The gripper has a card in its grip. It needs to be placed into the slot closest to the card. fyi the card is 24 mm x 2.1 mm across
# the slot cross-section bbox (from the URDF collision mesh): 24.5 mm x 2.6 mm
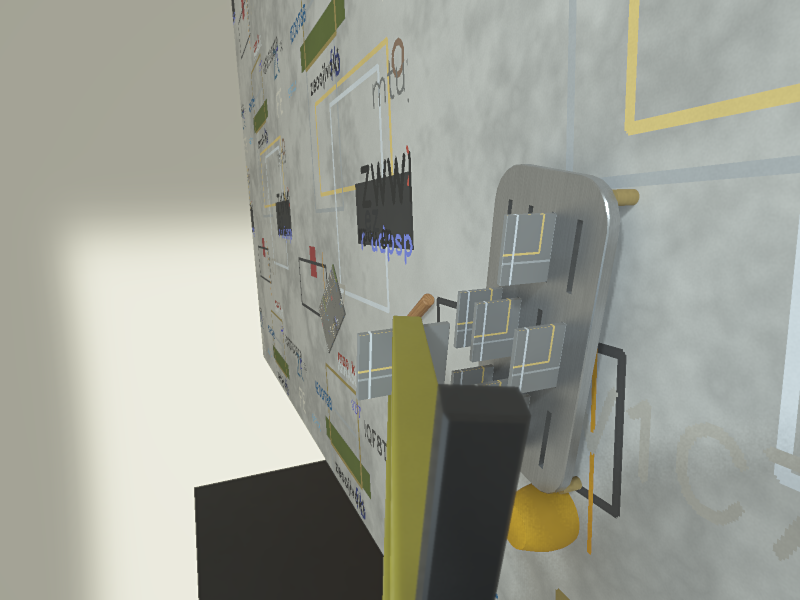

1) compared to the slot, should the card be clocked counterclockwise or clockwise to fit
counterclockwise

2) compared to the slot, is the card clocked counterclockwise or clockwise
clockwise
